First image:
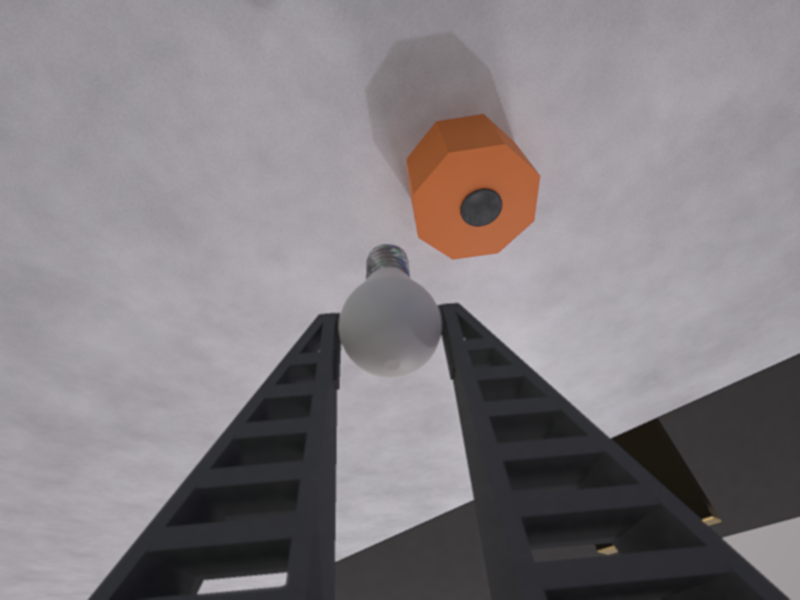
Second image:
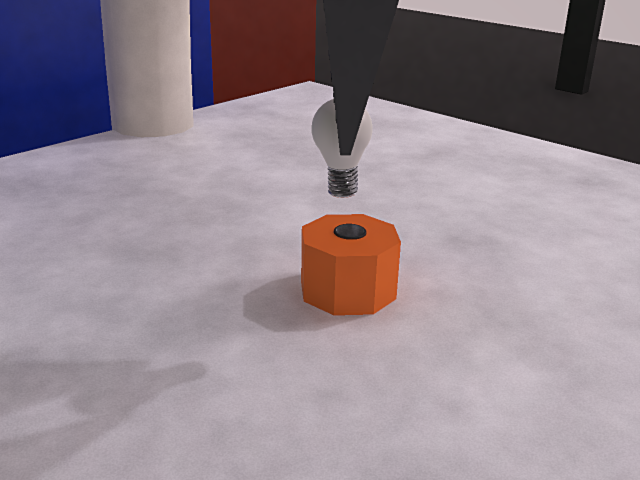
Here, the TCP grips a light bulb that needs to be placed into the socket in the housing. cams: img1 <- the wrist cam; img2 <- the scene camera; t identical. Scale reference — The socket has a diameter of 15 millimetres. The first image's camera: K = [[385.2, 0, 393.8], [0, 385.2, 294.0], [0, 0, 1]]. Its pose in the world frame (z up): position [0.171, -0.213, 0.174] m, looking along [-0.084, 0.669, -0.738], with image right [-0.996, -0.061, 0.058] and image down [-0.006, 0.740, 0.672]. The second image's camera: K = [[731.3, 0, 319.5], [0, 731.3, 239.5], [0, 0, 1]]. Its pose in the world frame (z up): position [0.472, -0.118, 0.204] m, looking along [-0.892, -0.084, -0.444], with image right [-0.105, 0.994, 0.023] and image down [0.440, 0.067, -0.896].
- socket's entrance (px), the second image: (350, 230)
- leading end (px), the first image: (387, 260)
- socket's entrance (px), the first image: (481, 209)
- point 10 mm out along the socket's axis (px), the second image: (350, 213)

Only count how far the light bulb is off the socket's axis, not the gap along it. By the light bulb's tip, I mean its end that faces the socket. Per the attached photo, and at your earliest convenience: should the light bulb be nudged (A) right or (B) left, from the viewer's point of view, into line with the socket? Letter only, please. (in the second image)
A
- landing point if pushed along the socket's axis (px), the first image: (383, 202)

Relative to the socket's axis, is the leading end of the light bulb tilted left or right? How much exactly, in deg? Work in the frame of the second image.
3.0 degrees right

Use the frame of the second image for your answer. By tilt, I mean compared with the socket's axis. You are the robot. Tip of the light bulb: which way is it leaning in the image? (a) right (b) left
a

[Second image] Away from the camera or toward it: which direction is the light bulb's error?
Toward the camera.

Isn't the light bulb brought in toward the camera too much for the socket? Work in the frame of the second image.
Yes
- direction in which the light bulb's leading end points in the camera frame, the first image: [-0.04, -0.63, 0.77]
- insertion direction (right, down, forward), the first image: [-0.06, -0.67, 0.74]
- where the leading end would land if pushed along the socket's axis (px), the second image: (340, 266)
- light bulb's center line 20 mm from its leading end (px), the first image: (389, 300)
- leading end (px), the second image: (343, 192)
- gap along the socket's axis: 3.86 cm
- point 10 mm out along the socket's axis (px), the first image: (487, 222)
